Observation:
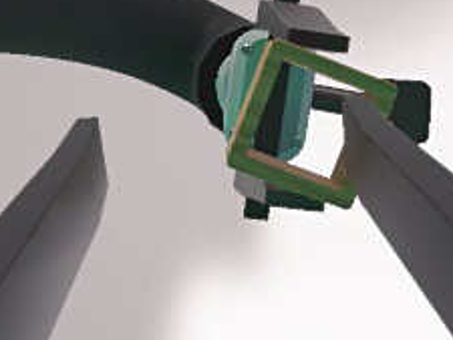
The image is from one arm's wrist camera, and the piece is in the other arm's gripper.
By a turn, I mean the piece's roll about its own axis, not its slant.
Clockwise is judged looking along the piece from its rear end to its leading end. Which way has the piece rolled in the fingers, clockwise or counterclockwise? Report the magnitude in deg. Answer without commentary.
counterclockwise, 13.1 degrees
